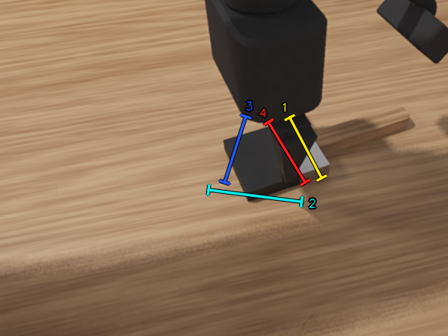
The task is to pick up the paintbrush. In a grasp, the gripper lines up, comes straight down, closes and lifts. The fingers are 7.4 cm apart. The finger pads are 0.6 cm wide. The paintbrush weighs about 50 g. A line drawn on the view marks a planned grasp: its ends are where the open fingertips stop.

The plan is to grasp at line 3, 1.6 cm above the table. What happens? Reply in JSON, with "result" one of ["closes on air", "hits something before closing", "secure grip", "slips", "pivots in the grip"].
{"result": "closes on air"}
